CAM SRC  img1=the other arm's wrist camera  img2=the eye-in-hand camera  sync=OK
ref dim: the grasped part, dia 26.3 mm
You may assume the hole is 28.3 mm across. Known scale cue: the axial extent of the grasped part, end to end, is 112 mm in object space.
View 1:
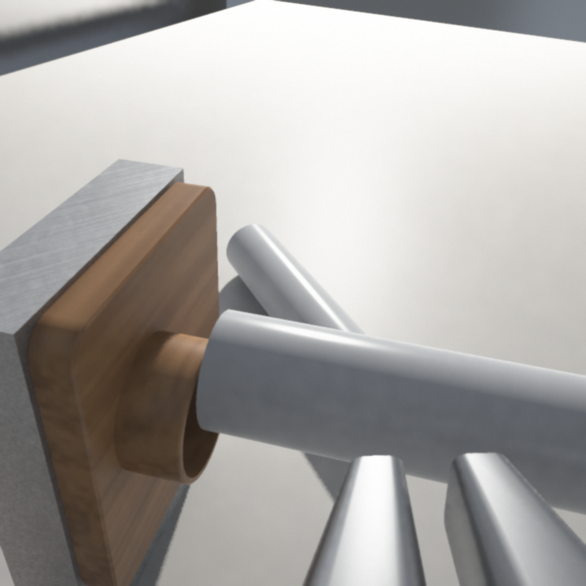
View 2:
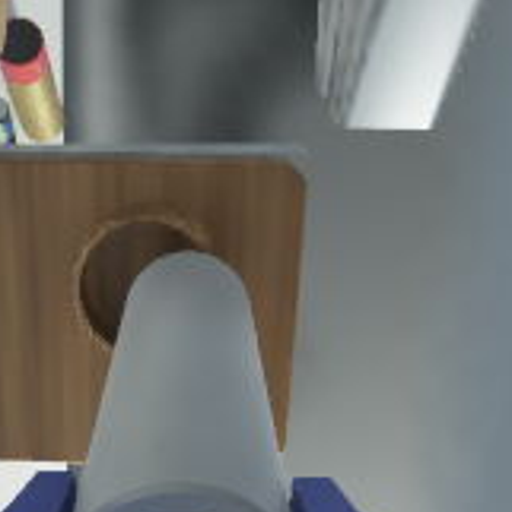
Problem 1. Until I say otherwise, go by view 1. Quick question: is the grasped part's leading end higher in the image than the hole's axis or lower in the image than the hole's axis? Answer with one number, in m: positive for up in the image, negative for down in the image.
0.0096

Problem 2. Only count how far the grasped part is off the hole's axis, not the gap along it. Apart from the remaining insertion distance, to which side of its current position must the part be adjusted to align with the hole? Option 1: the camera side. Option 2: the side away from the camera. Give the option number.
2

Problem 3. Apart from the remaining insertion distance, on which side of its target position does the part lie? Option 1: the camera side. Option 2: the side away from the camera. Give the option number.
1
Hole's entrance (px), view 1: (207, 412)
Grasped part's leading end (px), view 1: (218, 369)
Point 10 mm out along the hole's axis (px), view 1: (251, 421)
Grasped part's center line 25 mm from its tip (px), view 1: (331, 392)
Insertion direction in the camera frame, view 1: [-0.97, -0.17, 0.18]
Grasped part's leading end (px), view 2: (187, 314)
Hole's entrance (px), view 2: (146, 290)
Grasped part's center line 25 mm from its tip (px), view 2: (186, 349)
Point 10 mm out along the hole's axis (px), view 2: (143, 302)
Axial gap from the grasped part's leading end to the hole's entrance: 0.0010 m
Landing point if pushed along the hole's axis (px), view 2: (187, 313)
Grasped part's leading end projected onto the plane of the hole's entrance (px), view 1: (214, 368)
